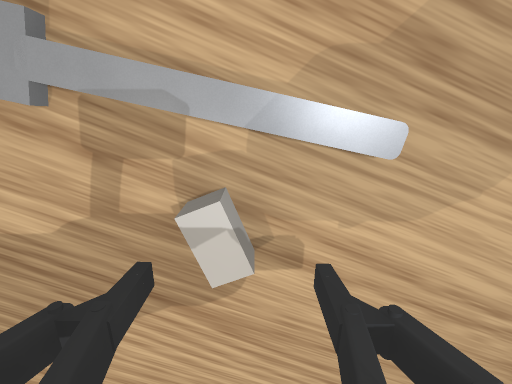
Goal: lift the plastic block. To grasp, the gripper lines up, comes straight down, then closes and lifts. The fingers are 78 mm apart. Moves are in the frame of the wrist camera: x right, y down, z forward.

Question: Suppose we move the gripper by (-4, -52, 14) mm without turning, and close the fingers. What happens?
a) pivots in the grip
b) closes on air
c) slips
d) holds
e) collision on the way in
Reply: b

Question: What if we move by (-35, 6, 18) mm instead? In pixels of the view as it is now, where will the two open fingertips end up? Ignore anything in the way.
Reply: (103, 273) and (243, 274)

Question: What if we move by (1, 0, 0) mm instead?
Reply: (156, 274) and (317, 275)
